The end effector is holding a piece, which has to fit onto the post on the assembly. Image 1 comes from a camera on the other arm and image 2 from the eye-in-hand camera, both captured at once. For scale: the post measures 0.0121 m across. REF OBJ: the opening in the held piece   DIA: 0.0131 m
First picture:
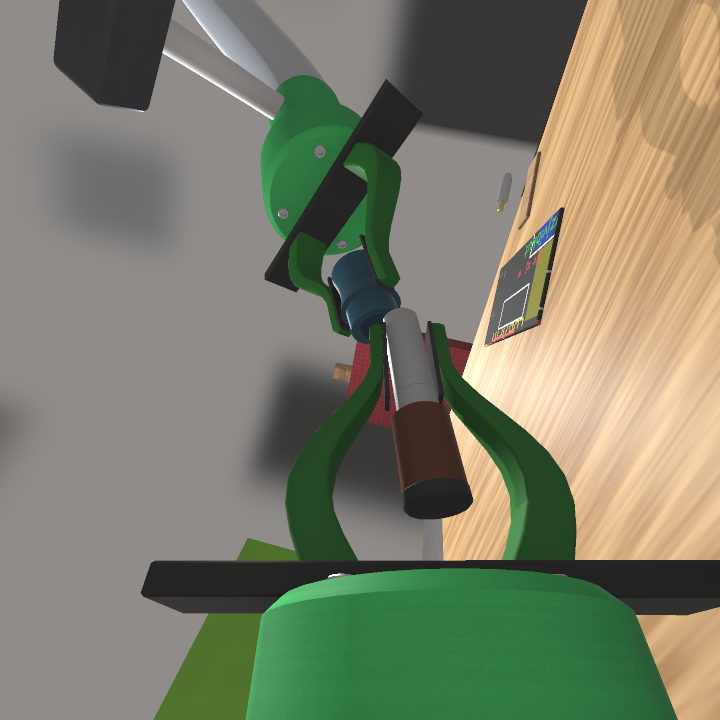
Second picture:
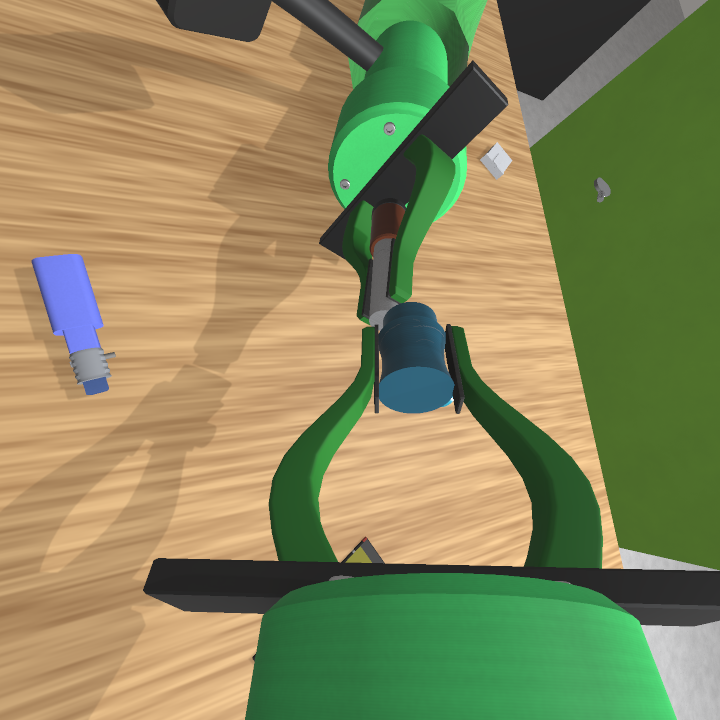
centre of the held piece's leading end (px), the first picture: (377, 327)
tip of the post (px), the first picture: (400, 321)
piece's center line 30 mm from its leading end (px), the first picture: (359, 275)
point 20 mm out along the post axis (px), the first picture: (392, 285)
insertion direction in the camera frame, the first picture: [0.07, 0.74, -0.66]
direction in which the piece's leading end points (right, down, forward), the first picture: [0.21, 0.76, -0.61]
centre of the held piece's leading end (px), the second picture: (409, 322)
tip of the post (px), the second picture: (385, 321)
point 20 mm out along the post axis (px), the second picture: (383, 367)
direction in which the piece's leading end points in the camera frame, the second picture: [0.03, -0.74, 0.67]
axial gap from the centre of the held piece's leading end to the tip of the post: 2.7 mm
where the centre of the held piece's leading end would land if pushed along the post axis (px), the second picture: (409, 316)
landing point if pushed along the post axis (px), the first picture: (377, 332)

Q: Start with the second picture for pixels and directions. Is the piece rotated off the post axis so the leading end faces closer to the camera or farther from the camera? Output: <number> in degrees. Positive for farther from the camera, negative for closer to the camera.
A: 8

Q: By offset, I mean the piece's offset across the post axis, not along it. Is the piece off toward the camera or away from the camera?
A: toward the camera

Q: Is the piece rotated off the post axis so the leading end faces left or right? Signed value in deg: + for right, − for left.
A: -3

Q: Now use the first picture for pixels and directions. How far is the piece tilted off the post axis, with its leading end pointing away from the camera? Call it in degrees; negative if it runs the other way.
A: 4

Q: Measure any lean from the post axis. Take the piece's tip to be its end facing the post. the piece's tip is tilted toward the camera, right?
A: no
